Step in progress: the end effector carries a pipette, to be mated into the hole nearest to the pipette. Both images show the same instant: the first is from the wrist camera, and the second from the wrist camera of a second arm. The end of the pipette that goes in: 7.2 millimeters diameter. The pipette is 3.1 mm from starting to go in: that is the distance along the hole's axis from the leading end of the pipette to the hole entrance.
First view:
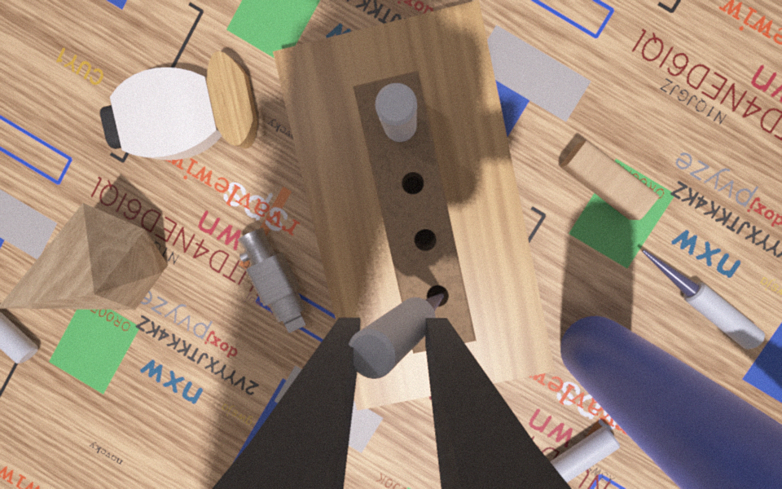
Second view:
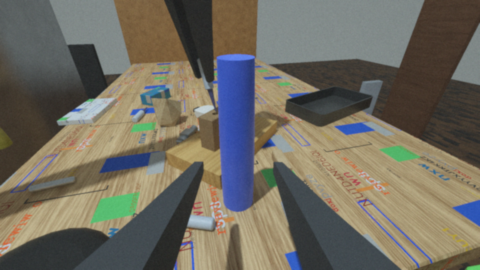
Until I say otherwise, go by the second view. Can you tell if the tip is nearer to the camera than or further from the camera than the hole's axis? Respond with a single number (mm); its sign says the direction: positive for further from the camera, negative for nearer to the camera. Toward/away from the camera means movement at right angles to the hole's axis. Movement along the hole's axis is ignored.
-0.5
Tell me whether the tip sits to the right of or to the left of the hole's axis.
Right
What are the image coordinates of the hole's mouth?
[215, 113]
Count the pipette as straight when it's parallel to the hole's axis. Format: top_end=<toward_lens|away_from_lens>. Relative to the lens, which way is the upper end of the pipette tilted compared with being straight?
top_end=away_from_lens
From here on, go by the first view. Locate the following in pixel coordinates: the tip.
[441, 295]
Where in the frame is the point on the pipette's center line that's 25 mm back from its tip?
[421, 312]
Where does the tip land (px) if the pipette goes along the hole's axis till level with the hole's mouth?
[441, 294]
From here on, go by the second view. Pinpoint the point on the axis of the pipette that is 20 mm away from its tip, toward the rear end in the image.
[211, 96]
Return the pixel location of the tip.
[216, 111]
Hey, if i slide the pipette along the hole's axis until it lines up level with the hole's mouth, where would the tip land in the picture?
[216, 113]
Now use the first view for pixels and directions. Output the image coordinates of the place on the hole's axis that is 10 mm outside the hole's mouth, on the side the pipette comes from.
[439, 301]
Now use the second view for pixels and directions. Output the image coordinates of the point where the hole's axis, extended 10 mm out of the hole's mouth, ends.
[214, 106]
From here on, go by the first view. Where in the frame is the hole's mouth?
[437, 295]
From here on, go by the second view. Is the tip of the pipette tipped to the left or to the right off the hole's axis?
Right
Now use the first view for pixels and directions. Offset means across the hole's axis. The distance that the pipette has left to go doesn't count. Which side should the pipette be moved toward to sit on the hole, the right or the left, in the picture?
left
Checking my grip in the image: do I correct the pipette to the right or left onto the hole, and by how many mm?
Left, 1.2 mm
